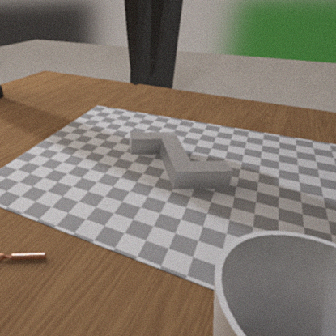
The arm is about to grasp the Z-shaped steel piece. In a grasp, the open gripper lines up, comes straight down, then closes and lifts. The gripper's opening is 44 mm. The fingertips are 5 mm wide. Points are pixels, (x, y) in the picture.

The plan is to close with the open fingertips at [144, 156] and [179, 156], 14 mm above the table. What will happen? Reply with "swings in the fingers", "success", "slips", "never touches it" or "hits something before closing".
hits something before closing
